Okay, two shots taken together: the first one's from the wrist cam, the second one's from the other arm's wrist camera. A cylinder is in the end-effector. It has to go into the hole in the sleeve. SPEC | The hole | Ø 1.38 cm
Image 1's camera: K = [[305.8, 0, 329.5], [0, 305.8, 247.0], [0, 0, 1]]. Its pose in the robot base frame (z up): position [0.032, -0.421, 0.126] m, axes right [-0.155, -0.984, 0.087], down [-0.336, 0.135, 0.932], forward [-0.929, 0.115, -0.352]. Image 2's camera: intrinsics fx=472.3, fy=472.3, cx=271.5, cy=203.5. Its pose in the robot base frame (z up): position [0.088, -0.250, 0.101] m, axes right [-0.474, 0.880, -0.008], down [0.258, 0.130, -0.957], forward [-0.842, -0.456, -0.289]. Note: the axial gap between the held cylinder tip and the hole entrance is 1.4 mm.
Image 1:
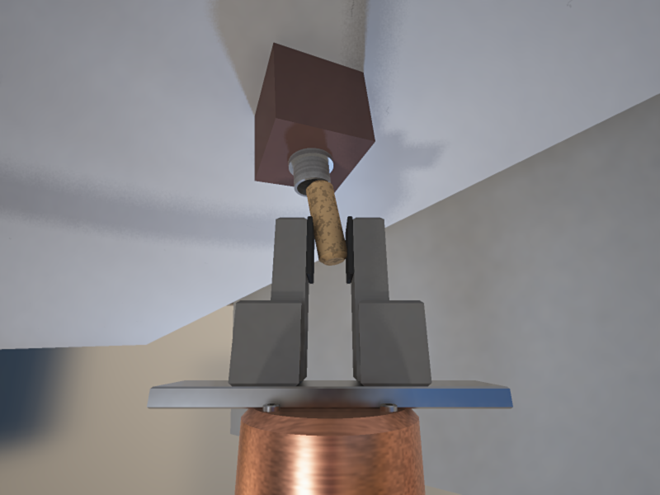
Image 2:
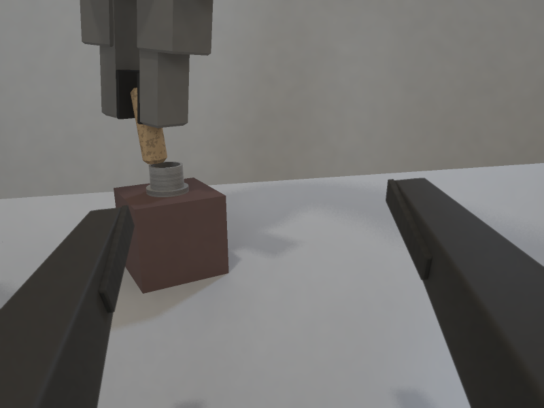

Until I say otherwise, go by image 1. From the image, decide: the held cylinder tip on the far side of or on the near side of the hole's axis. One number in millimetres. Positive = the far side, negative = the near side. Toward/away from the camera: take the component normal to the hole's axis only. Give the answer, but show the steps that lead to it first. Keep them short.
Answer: Image 1: tip at (318, 185), hole at (312, 187)
Image 2: tip at (155, 162), hole at (165, 164)
Let g be the gap along the axis, d the offset away from image 1's camera, and s the offset to the right in image 1
s ≈ 2.7 mm
In image 1 it looks -0.7 mm out along the axis: 0.85 g + 0.53 d - 0.01 s = -0.7
In image 2 it looks -4.6 mm across the axis (right is positive): 0.77 d - 0.64 s = -4.6
Solving: g = 1.5 mm, d = -3.7 mm
Answer: -3.7
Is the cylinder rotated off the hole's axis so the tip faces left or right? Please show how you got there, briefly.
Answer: Tip at (318, 185)
30 mm back along its center line: (331, 249)
If it were straight, that would be at (324, 251)
The difference has a component of 7.5 px right
At about 2.55 px/mm, that's 7.5 / 2.55 = 2.9 mm
Its back end leans asin(2.9 / 30) = 6° that way, so its tip points left
Answer: left
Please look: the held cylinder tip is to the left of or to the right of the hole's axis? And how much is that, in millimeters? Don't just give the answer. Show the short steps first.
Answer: Tip at (318, 185), hole at (312, 187)
Gap along the axis ≈ 1.4 mm
Pushed straight in, it lands at (318, 182)
Its miss has a component of 6.2 px right
Scale that way ≈ 2.3 px/mm
Offset = 6.2 / 2.3 = 2.7 mm
Answer: right, 2.7 mm
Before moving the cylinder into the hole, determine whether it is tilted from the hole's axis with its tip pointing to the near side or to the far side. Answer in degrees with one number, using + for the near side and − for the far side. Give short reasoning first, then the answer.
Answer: If it were straight, the cylinder would be seen about 58° from end-on
It's seen about 56° from end-on
Its back end leans 58 - 56 = 2° to the near side, so its tip points to the far side
Answer: -2
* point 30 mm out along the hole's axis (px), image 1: (317, 251)
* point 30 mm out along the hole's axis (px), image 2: (161, 101)
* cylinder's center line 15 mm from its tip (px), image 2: (150, 131)
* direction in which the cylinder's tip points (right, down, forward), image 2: [0.11, 0.96, 0.26]
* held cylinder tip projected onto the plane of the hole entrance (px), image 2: (156, 165)
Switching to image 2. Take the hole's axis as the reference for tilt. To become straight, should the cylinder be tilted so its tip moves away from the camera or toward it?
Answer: It should be tilted so its tip moves away from the camera.
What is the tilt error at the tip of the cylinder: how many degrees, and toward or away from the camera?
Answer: 3° toward the camera
